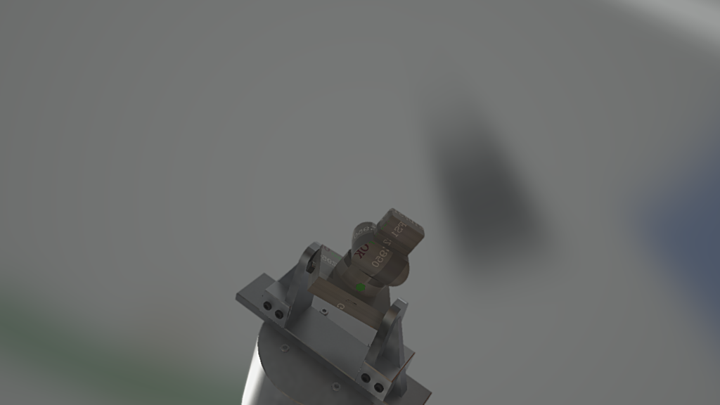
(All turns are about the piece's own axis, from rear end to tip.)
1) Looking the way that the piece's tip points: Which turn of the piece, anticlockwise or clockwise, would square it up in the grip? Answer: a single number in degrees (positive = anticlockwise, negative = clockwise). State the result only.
32
